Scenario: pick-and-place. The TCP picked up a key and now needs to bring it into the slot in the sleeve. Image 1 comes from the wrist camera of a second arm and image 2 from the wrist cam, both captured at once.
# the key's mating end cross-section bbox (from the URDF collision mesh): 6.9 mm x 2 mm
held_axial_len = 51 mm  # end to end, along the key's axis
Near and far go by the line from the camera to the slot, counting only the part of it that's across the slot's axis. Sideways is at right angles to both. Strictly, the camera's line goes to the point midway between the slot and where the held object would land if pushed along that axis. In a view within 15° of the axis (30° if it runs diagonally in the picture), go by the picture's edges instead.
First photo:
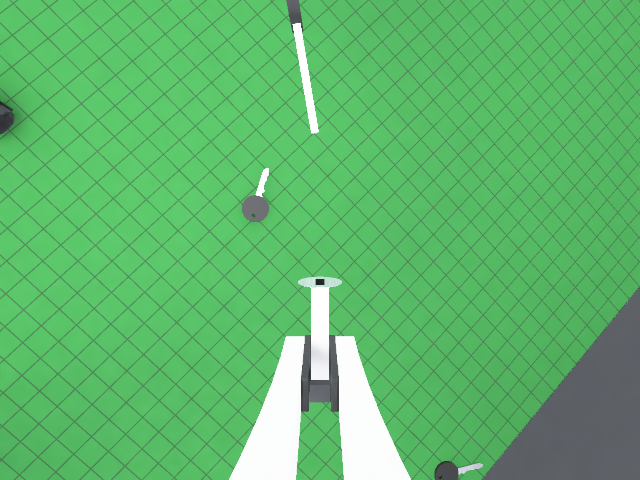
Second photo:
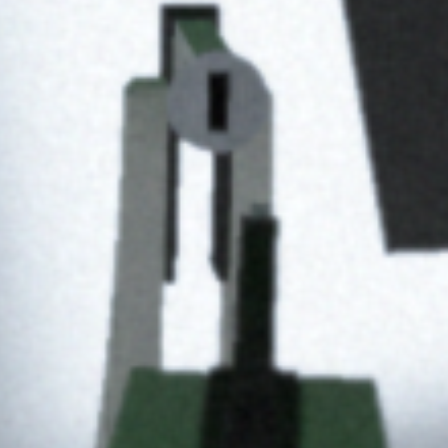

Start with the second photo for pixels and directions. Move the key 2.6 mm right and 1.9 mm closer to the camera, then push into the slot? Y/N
No. Swing the key's tail end 8° right and 5° farther from the camera, pivoting on its tip. Then make that move, and guide it straight in.
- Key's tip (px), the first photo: x=315, y=133
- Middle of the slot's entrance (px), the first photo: x=319, y=282
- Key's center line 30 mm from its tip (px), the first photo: x=295, y=16
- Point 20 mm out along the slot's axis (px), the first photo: x=319, y=213
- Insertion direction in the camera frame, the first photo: [0.00, 0.99, 0.15]
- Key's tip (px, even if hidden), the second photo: x=260, y=228
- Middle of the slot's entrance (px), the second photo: x=218, y=101
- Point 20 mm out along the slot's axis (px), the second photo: x=241, y=143
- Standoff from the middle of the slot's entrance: 42.0 mm
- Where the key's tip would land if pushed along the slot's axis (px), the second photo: x=206, y=124
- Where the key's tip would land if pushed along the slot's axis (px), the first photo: x=315, y=284
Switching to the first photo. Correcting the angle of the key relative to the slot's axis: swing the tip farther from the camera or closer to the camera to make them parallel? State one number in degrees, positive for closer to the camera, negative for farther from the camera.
0
